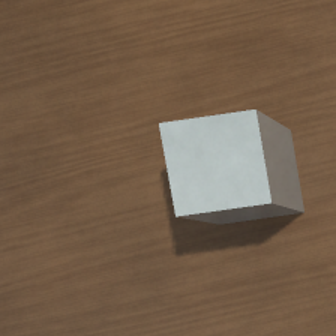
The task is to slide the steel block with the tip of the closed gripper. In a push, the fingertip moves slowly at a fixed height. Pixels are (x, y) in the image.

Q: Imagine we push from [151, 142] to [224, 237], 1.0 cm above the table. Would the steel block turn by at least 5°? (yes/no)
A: yes
